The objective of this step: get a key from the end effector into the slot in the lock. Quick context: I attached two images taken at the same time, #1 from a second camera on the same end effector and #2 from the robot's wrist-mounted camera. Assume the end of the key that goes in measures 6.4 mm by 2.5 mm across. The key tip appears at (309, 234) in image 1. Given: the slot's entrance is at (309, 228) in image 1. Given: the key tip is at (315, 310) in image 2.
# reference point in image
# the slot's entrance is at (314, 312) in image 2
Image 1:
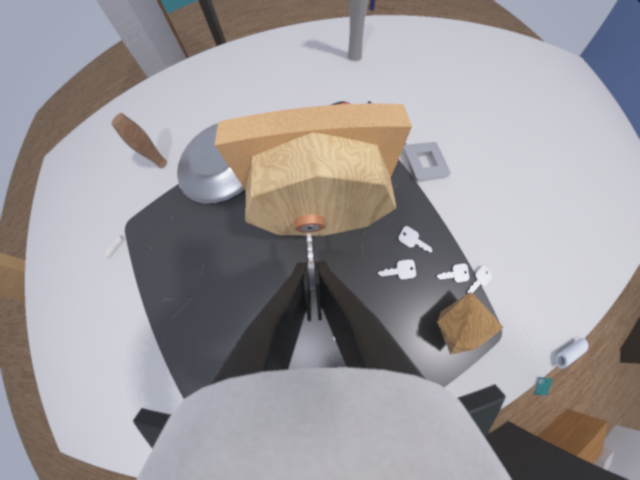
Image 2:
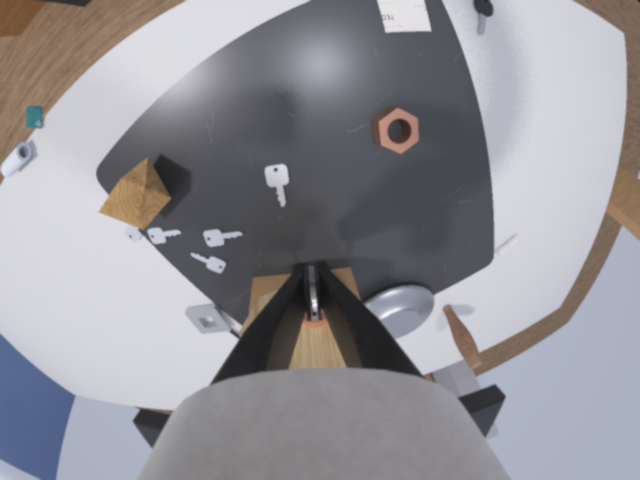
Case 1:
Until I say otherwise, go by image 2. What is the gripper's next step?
Twist the key 2° anticlockwise, as seen from its rear end. Shift the key 1 mm to the left and 2 mm away from the viewer. Then push it straight in.
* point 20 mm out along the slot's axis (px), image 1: (312, 256)
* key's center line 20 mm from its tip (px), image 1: (311, 263)
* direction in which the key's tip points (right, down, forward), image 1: [-0.08, -0.96, 0.26]
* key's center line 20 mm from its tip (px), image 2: (313, 292)
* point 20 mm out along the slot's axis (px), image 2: (312, 294)
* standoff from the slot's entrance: 5 mm
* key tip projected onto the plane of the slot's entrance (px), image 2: (315, 314)
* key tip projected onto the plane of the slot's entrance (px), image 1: (308, 227)
